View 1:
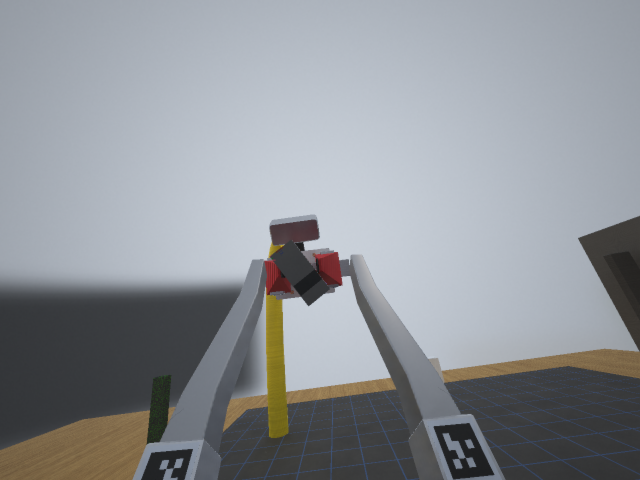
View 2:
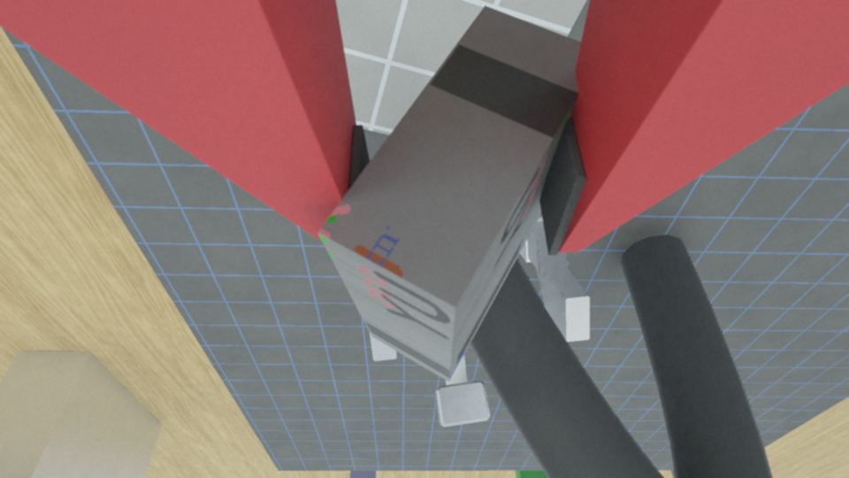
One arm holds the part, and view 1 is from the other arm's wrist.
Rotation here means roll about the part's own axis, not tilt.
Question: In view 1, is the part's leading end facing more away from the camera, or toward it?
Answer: toward
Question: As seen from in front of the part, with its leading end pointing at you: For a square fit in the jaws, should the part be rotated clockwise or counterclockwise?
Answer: clockwise
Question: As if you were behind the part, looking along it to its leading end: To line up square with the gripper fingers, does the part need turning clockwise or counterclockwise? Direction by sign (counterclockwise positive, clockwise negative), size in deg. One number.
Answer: 31.5
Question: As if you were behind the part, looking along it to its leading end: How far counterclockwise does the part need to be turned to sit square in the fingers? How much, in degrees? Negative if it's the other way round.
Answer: 31.5
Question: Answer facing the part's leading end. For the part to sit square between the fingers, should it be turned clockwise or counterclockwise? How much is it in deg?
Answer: 31.5 degrees clockwise
